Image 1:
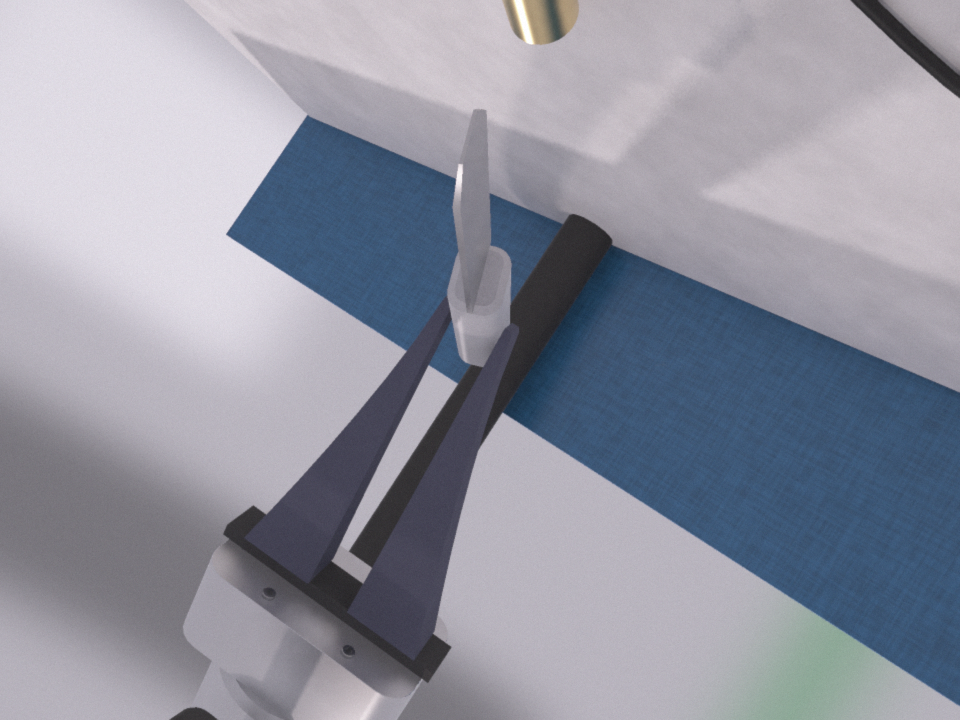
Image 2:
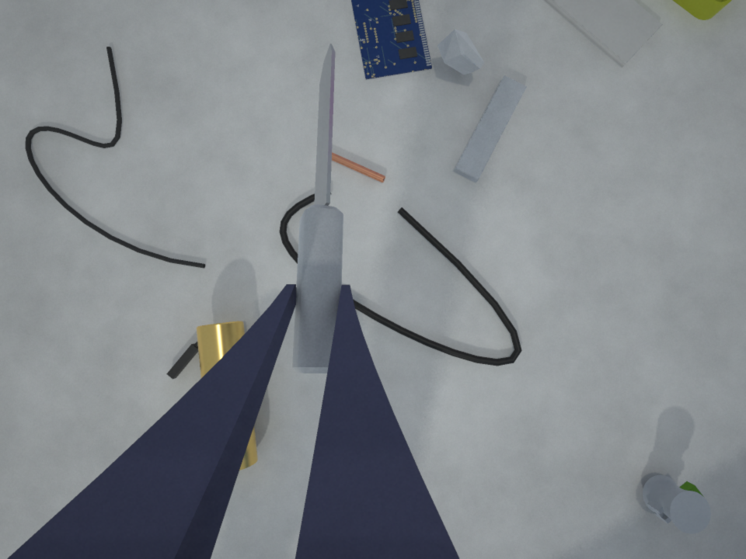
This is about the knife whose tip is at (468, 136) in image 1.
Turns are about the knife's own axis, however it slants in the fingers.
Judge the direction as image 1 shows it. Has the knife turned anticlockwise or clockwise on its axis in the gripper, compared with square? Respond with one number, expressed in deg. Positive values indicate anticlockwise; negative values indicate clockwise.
20
